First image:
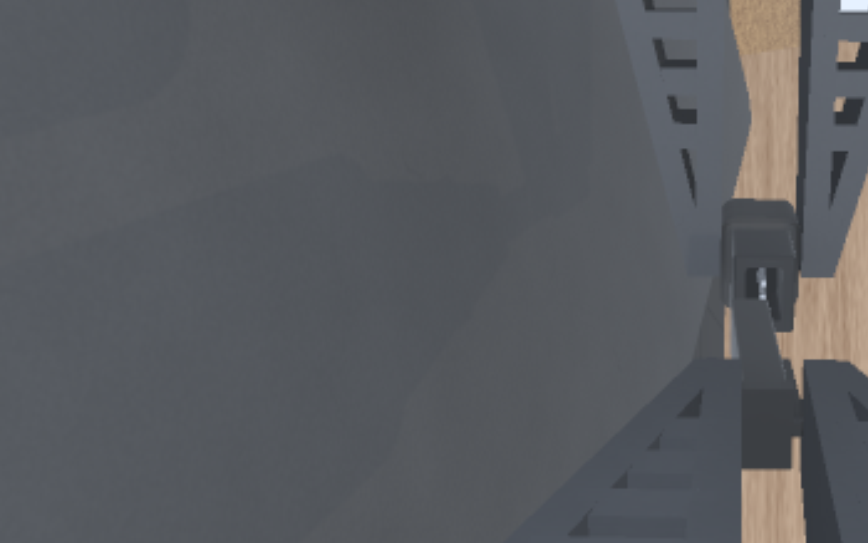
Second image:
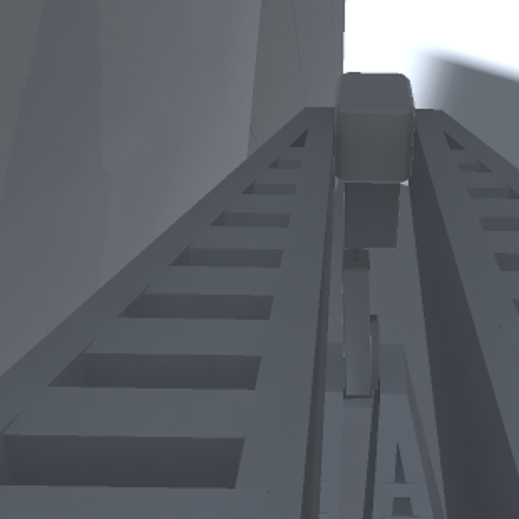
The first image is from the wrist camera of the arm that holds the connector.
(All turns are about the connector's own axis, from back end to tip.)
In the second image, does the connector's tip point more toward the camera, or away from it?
Toward
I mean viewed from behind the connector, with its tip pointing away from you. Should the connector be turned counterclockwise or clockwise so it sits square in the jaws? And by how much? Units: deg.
0 degrees
